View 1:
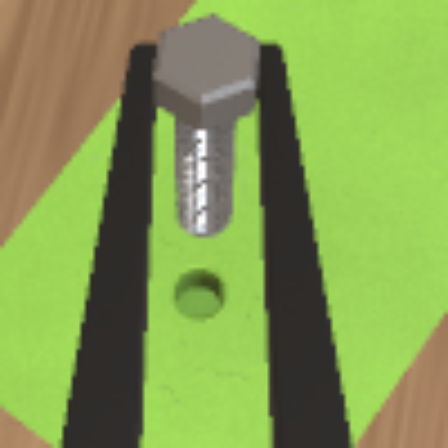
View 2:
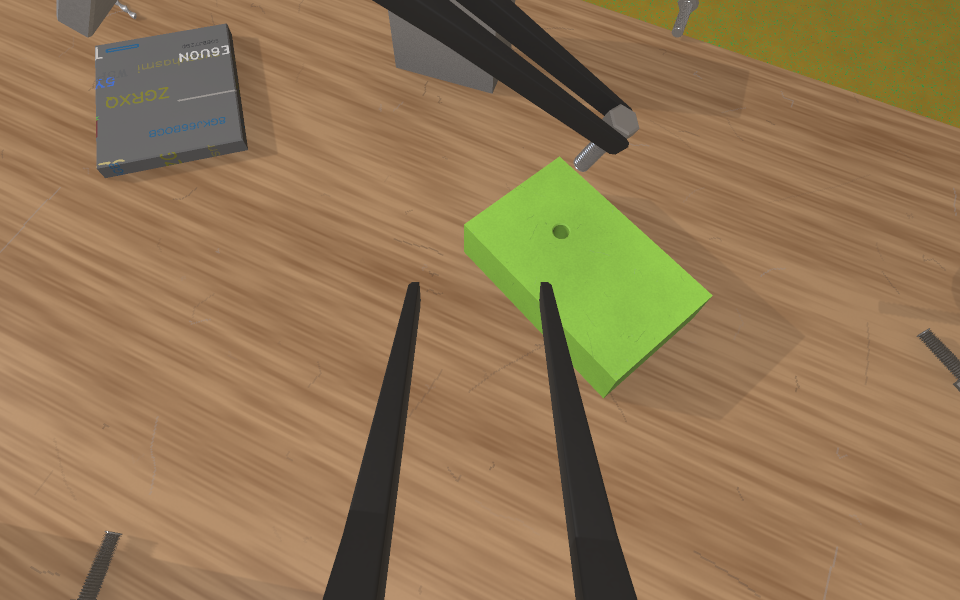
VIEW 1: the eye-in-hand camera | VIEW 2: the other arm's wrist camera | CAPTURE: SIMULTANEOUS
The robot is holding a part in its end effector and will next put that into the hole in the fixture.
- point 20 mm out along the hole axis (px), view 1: [198, 263]
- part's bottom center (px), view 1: [204, 215]
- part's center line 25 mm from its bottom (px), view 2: [622, 122]
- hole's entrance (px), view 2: [561, 231]
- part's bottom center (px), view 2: [580, 164]
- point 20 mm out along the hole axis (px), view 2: [568, 203]
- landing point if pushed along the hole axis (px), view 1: [202, 288]
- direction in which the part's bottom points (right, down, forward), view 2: [-0.35, 0.31, 0.88]
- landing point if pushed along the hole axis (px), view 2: [562, 232]
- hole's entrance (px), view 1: [198, 291]
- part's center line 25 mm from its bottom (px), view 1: [206, 67]
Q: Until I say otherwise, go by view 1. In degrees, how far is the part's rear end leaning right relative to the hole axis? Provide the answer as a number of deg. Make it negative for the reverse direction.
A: 0
